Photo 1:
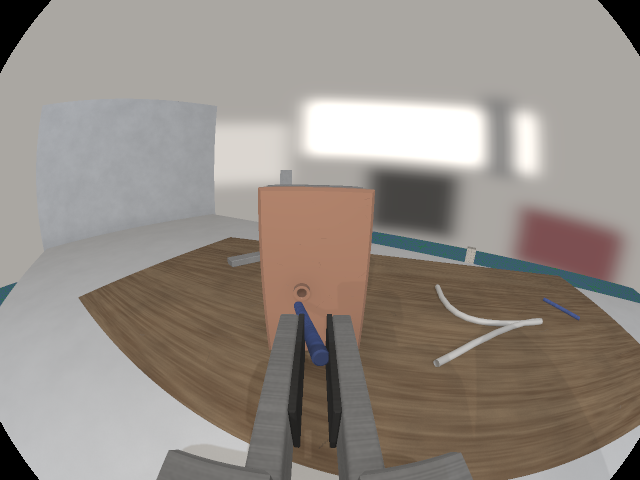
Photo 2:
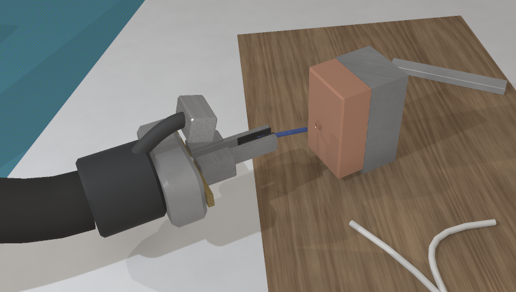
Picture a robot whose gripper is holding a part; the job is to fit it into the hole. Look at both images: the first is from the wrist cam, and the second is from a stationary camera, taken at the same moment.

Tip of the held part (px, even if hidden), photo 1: (298, 305)
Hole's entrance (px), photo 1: (301, 293)
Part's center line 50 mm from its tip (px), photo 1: (313, 341)
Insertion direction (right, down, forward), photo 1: [-0.07, -0.28, 0.96]
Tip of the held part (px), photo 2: (306, 129)
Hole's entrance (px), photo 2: (316, 125)
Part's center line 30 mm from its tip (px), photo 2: (283, 133)
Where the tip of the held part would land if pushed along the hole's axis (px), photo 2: (315, 125)
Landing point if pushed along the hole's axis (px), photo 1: (298, 296)
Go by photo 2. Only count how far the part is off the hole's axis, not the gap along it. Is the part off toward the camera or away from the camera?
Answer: away from the camera
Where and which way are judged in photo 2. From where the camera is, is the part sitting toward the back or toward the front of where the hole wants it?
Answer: back
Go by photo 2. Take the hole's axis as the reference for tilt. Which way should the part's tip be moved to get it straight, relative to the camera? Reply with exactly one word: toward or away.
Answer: toward
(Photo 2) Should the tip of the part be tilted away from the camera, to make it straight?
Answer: No
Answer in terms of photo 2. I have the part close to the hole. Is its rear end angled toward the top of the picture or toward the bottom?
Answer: Top
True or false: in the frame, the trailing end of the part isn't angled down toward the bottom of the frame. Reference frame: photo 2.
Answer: True
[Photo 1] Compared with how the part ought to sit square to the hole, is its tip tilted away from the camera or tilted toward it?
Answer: Away from the camera
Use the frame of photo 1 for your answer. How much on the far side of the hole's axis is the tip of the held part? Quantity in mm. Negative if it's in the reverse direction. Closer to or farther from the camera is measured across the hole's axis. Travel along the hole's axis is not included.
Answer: +2
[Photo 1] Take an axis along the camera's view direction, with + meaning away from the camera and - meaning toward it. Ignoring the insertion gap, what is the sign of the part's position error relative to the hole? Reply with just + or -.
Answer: +
